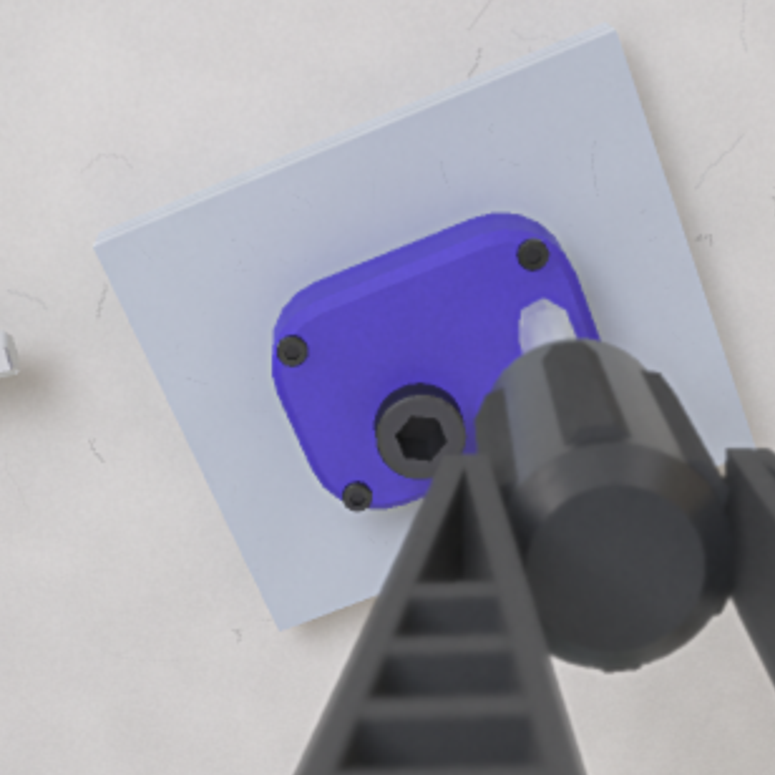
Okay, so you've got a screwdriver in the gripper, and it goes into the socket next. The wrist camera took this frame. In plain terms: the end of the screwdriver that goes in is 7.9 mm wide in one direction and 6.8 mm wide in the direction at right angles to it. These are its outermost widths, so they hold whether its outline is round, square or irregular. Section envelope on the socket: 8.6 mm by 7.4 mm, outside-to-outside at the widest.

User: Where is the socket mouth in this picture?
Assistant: (421, 438)
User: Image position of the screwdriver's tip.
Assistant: (542, 322)
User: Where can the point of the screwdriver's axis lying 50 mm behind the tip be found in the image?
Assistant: (566, 403)
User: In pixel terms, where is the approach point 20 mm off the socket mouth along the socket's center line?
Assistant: (430, 487)
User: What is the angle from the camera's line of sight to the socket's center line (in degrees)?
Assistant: 21.7°
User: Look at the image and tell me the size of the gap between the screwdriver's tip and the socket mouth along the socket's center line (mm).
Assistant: 7.0 mm
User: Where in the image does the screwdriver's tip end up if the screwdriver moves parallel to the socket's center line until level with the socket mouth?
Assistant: (536, 309)
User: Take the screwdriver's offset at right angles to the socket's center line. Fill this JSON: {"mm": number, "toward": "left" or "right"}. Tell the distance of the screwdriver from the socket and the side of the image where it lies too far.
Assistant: {"mm": 23.3, "toward": "right"}
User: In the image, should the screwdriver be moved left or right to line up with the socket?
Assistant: Left
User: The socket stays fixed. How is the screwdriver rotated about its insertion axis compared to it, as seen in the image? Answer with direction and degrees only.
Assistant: clockwise 21.6 degrees
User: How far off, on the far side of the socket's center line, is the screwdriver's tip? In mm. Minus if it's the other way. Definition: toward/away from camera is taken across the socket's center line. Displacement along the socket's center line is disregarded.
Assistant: -14.9
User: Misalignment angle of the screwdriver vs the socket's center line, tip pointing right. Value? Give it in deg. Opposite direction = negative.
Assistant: +2.6
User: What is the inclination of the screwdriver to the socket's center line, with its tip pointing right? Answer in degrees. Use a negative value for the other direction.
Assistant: +2.6
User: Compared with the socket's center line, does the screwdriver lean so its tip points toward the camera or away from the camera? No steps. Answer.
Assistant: Away
